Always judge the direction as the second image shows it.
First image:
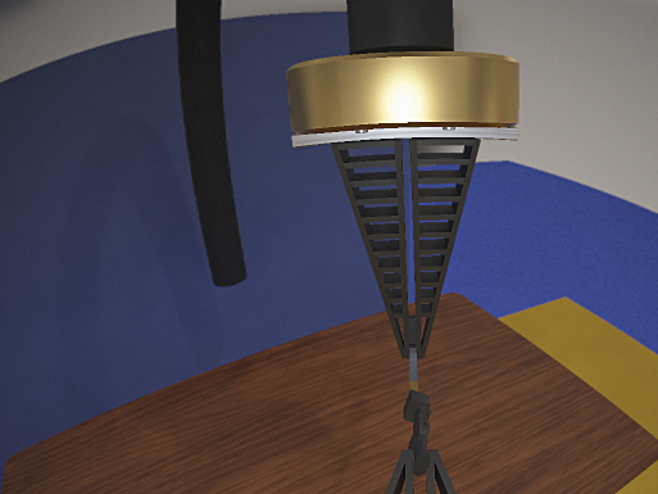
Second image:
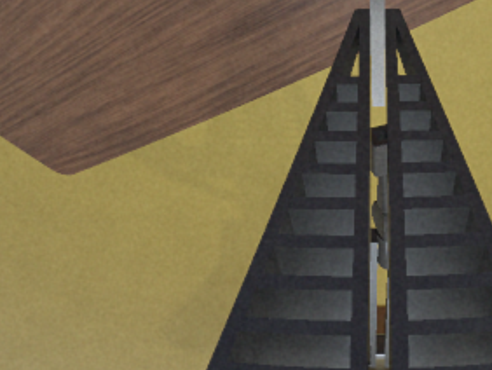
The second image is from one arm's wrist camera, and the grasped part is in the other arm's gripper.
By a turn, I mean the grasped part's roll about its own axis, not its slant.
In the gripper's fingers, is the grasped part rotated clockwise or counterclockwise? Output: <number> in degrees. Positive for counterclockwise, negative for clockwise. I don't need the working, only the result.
21
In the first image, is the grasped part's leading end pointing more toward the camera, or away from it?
Away
